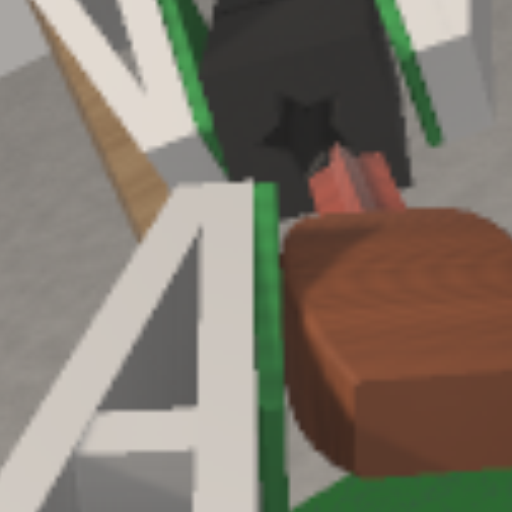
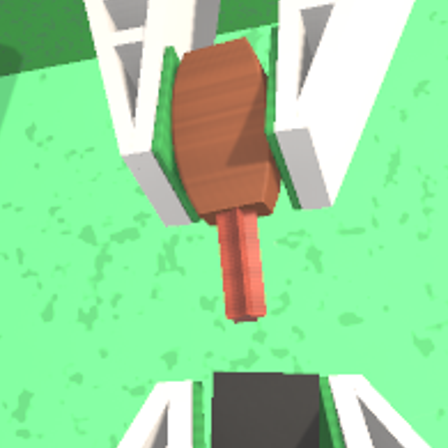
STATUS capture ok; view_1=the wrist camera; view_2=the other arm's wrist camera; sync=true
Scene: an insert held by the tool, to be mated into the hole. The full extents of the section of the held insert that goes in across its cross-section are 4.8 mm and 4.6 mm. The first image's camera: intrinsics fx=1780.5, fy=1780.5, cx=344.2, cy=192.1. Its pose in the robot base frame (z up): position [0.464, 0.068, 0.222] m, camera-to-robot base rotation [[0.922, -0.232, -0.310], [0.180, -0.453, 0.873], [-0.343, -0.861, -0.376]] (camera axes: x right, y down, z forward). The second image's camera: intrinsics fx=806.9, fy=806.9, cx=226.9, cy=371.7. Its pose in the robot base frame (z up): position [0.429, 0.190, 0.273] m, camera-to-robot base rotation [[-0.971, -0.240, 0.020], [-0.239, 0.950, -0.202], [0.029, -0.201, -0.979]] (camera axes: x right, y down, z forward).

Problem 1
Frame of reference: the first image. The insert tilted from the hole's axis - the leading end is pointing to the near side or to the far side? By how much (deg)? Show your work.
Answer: If it were straight, the insert would be seen about 21° from end-on
It's seen about 20° from end-on
Its back end leans 21 - 20 = 1° to the near side, so its leading end points to the far side
Answer: Far side, 1 degree

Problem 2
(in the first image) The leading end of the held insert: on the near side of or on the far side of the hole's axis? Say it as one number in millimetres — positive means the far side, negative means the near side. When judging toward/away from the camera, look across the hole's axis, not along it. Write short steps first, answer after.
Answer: The first image: leading end at (347, 176), hole at (306, 133)
The second image: leading end at (246, 319), hole at (266, 380)
Let g be the gap along the axis, d the offset away from the first image's camera, and s the offset to the right in the first image
s ≈ 2.6 mm
In the first image it looks 2.6 mm out along the axis: 0.34 g + 0.94 d - 0.03 s = 2.6
In the second image it looks 7.2 mm out along the axis: 0.99 g - 0.16 d - 0.04 s = 7.2
Solving: g = 7.4 mm, d = 0.2 mm
Answer: 0.2

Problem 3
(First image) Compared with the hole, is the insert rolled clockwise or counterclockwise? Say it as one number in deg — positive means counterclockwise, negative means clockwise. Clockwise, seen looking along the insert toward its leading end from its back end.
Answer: -15

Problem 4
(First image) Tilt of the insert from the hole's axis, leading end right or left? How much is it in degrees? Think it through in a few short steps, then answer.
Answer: Leading end at (347, 176)
30 mm back along its center line: (430, 385)
If it were straight, that would be at (354, 408)
The difference has a component of 75.5 px right
At about 21.67 px/mm, that's 75.5 / 21.67 = 3.5 mm
Its back end leans asin(3.5 / 30) = 7° that way, so its leading end points left
Answer: Left, 7 degrees

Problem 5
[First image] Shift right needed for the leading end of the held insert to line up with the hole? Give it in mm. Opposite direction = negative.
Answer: -2.6

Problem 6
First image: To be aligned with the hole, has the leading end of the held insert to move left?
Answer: Yes
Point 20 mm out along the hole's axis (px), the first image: (303, 254)
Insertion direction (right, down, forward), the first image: [-0.01, -0.37, 0.93]
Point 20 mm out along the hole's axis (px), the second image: (269, 214)
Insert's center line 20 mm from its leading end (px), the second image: (230, 159)
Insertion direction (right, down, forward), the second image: [-0.03, 0.98, -0.17]
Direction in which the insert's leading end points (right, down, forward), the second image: [0.09, 0.98, -0.17]
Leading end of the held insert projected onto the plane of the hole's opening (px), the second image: (244, 381)
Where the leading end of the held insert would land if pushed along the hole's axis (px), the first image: (346, 135)

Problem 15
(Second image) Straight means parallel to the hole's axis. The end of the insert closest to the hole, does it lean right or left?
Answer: It leans right.

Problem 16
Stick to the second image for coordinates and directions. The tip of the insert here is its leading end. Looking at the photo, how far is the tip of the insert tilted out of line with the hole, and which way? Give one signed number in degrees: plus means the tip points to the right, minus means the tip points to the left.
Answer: 7°
